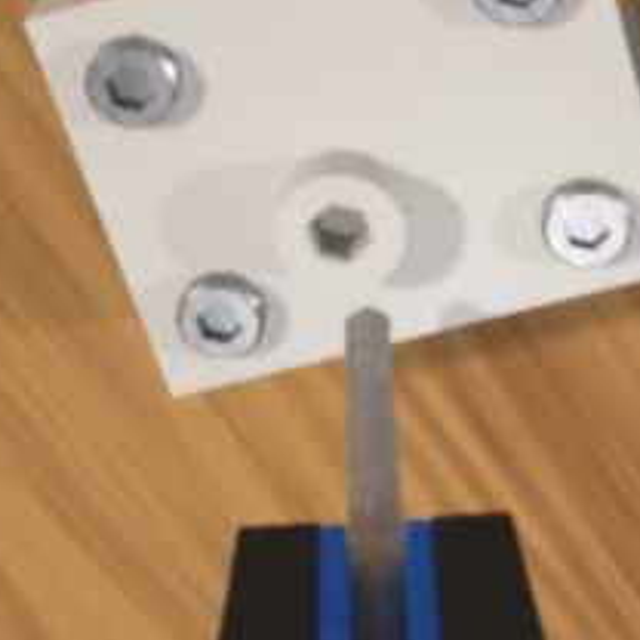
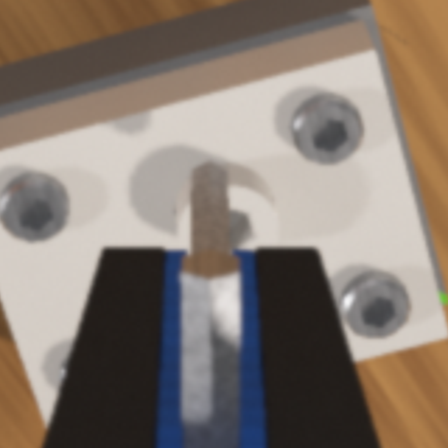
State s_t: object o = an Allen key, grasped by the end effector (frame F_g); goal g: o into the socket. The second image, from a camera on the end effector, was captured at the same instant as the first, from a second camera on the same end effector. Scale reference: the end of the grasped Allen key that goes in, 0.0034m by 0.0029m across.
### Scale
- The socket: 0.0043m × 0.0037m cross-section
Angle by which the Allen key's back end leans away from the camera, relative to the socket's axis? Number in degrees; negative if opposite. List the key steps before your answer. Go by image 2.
If it were straight, the Allen key would be seen about 29° from end-on
It's seen about 24° from end-on
Its back end leans 29 - 24 = 5° towards the camera, so its tip points away from the camera
Answer: -5

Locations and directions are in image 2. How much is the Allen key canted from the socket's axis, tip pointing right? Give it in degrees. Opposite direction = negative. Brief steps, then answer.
Tip at (209, 178)
30 mm back along its center line: (210, 380)
If it were straight, that would be at (243, 410)
The difference has a component of 27.7 px left
At about 16.01 px/mm, that's 27.7 / 16.01 = 1.7 mm
Its back end leans asin(1.7 / 30) = 3° that way, so its tip points right
Answer: 3

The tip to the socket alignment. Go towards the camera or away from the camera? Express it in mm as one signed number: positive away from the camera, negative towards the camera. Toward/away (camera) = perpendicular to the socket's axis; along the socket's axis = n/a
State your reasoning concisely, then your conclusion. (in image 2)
Image 2: tip at (209, 178), socket at (228, 231)
Image 1: tip at (367, 325), socket at (339, 234)
Let g be the gap along the axis, d the offset away from image 2's camera, and s the offset to the right in image 2
s ≈ -0.9 mm
In image 2 it looks -4.3 mm out along the axis: 0.51 g + 0.86 d + 0.01 s = -4.3
In image 1 it looks 5.5 mm out along the axis: 0.45 g - 0.85 d + 0.26 s = 5.5
Solving: g = 1.6 mm, d = -5.9 mm
Answer: 5.9

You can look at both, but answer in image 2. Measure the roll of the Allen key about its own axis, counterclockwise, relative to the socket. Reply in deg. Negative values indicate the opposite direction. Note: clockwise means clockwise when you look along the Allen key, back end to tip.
-15
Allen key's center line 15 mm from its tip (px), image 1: (373, 471)
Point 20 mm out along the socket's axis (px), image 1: (316, 401)
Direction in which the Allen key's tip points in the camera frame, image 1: [-0.08, -0.45, 0.89]
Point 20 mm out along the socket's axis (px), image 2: (251, 377)
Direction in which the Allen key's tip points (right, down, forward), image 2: [0.04, -0.24, 0.97]
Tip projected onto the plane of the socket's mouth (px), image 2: (208, 169)
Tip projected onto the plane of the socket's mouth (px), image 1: (368, 313)

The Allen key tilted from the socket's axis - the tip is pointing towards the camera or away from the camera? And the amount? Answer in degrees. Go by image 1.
3 degrees towards

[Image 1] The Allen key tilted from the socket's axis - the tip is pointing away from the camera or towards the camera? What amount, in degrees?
3 degrees towards

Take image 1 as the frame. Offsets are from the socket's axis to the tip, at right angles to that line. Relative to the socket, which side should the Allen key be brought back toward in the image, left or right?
Left

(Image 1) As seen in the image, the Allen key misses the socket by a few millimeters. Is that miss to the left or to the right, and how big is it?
To the right, 2.4 mm
